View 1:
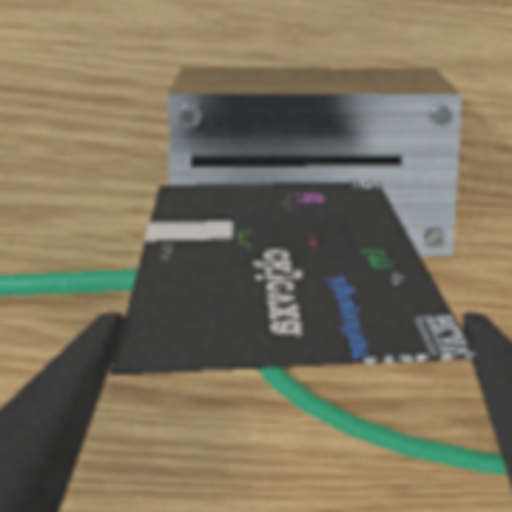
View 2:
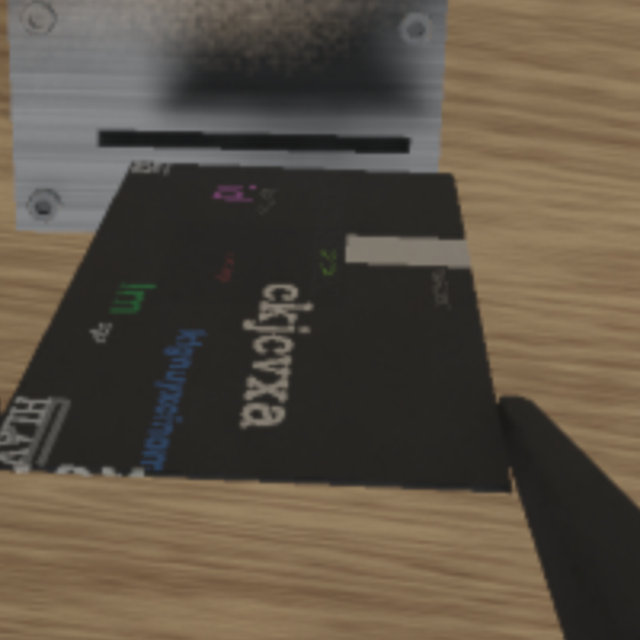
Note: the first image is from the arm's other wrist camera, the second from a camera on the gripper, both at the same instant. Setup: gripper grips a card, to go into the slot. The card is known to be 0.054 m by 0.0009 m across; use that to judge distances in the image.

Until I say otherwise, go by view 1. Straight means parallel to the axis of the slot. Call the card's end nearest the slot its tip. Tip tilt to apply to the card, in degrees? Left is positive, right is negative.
-2°
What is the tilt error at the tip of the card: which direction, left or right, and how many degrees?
Left, 2°
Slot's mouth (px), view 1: [297, 161]
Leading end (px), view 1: [270, 184]
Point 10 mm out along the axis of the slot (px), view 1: [298, 173]
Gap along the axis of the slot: 16 mm
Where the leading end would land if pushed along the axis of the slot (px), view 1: [270, 164]
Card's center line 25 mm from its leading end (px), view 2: [282, 230]
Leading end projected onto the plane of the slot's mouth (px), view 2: [293, 138]
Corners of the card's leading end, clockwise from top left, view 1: [164, 184], [373, 180], [373, 184], [165, 188]
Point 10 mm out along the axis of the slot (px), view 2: [251, 160]
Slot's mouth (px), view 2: [254, 141]
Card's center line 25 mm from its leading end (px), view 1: [276, 219]
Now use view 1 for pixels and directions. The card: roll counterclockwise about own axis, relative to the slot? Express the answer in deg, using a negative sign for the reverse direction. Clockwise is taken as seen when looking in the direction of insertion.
0
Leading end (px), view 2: [292, 169]
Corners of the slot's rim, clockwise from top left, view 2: [97, 129], [410, 136], [409, 154], [98, 146]
